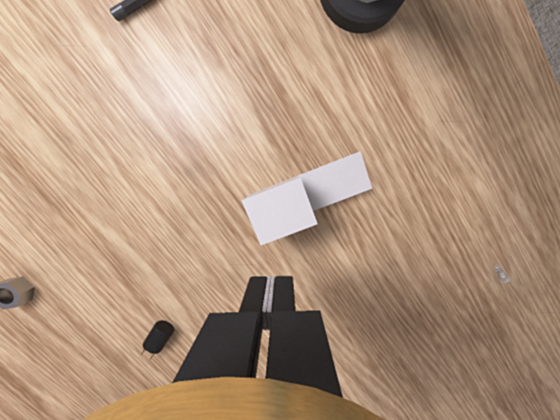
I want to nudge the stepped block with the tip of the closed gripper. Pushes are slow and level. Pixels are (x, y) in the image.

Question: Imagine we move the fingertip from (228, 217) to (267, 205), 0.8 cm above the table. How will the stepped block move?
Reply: It slides along with almost no turn.
